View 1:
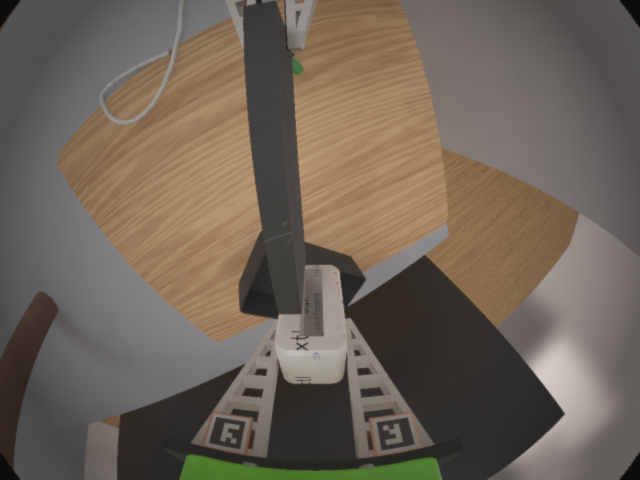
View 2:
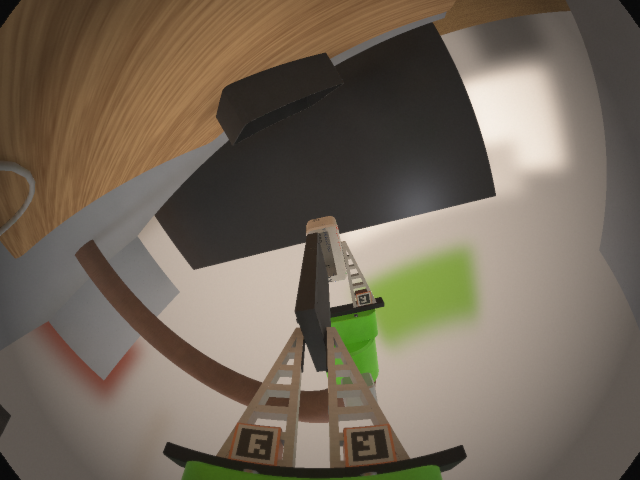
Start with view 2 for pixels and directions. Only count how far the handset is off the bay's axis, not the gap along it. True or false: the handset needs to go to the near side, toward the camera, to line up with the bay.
False
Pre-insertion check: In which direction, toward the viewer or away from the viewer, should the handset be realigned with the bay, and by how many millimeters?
Away from the viewer, 3.1 mm
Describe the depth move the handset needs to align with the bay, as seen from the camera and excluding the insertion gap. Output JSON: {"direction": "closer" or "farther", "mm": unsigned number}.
{"direction": "farther", "mm": 3.1}
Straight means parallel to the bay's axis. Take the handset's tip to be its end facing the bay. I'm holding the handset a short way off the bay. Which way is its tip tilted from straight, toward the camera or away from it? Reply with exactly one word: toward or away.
away
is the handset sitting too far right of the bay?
no
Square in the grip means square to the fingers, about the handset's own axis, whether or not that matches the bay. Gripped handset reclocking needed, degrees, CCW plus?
-11°
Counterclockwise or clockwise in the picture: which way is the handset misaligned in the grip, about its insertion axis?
counterclockwise
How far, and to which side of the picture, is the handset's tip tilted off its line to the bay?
2° to the right
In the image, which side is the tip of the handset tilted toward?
Right
